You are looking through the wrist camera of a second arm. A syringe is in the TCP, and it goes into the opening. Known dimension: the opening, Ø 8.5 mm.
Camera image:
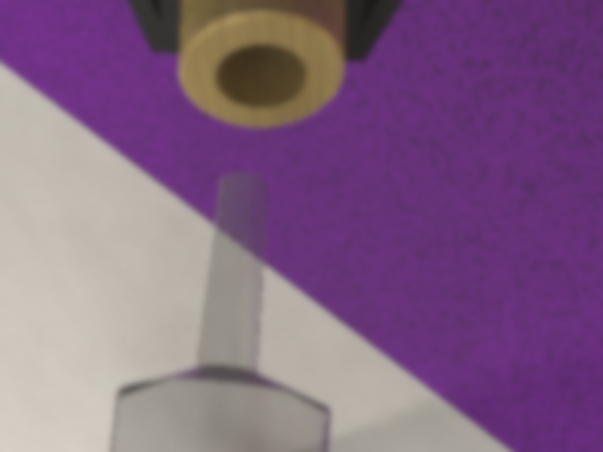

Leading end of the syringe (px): (244, 183)
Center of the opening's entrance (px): (261, 77)
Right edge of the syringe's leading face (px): (268, 184)
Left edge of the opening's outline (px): (214, 77)
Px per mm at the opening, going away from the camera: 7.6
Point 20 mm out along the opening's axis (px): (257, 275)
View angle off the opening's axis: 50°
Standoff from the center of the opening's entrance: 8.9 mm
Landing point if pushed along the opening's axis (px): (247, 100)
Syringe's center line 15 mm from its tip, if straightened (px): (241, 333)
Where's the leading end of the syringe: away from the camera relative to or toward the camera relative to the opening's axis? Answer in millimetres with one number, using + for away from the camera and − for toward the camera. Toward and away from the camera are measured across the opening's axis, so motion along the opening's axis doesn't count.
3.1
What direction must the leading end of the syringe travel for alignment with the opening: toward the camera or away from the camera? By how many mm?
Toward, 3.1 mm
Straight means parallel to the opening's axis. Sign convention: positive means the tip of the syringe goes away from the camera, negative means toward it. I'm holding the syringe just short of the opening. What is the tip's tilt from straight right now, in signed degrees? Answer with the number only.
-9
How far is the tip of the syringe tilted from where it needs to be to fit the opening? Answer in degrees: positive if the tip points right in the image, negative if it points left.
+4°
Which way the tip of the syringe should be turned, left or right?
It should be turned to the left.
